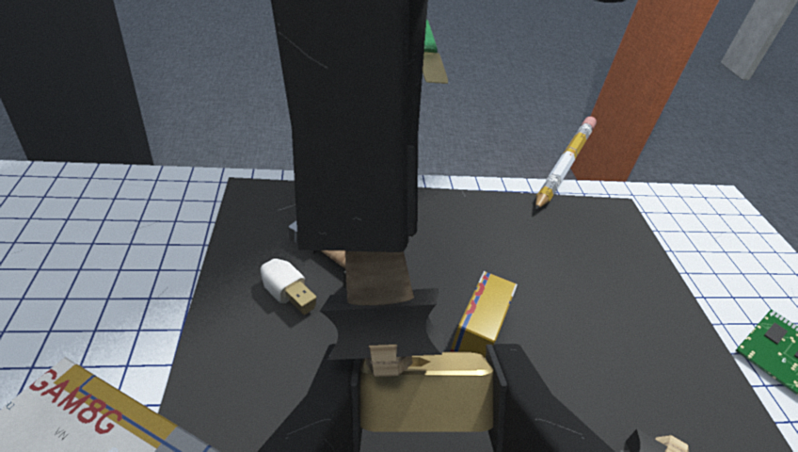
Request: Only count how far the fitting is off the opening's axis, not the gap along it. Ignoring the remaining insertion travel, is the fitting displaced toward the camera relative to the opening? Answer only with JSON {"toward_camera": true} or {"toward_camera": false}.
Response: {"toward_camera": true}
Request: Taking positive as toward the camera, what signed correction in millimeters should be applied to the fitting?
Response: -11.1 mm
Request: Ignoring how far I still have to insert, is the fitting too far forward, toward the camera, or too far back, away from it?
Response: It's too far forward.
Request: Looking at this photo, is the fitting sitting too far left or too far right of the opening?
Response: It's sitting too far left.
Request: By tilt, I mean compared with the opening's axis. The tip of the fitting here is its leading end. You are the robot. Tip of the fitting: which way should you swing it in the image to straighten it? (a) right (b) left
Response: b
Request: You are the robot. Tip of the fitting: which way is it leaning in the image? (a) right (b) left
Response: a
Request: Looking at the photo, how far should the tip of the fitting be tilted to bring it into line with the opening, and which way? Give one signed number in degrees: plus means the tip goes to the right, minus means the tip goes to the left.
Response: -7°
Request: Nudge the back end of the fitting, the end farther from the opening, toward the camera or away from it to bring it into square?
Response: Away from it
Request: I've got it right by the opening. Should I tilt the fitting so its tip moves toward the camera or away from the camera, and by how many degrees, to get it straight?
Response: Tip toward the camera, 15°
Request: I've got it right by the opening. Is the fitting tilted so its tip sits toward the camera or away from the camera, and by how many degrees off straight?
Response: Tip away from the camera, 15°
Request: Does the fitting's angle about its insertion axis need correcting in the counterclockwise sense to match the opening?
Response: Yes.
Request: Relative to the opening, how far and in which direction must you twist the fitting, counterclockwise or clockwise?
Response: Twist it 8° counterclockwise.
